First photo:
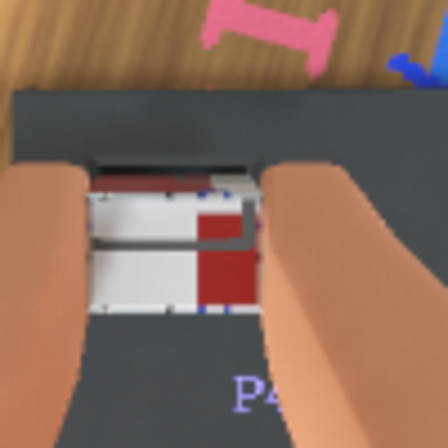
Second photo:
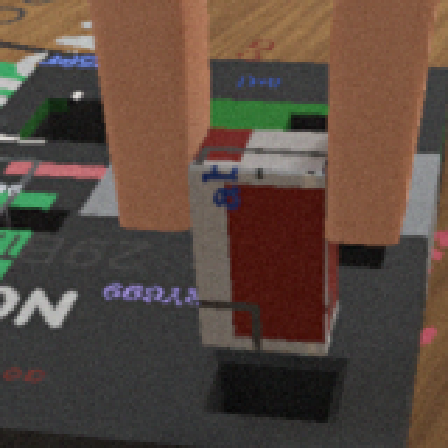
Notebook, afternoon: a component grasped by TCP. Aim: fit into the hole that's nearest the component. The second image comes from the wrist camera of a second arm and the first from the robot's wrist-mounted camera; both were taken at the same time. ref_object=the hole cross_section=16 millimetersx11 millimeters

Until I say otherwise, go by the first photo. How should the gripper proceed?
It's lined up and straight, so guide it straight in.

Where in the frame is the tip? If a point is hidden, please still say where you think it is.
(173, 227)

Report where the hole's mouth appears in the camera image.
(175, 219)

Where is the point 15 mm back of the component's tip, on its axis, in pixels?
(174, 242)

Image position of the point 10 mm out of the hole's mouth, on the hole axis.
(176, 228)

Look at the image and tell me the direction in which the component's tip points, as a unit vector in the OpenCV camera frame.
[-0.01, 0.05, 1.00]

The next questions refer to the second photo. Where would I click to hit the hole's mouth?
(271, 384)

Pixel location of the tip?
(271, 328)

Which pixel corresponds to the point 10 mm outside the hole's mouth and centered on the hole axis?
(268, 320)

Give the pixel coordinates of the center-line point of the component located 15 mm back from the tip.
(266, 223)

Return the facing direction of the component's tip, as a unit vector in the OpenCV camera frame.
[0.03, 0.82, 0.57]

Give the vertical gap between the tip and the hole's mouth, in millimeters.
9 mm

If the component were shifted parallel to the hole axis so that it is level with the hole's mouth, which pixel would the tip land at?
(273, 384)

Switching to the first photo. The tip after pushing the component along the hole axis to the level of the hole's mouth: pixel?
(173, 219)
